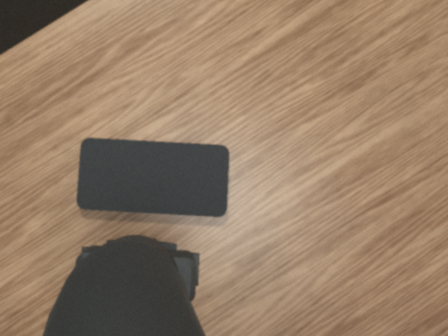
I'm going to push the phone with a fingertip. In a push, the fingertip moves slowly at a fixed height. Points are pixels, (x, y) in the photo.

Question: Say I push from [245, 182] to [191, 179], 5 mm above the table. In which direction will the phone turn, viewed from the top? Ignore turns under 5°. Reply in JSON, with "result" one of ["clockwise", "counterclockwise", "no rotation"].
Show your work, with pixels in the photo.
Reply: In the photo, it goes mostly left.
The center of mass is at [153, 177].
The push's line passes through the center of mass.
Pushing left, through the center of mass, slides it with almost no turn.
Answer: {"result": "no rotation"}
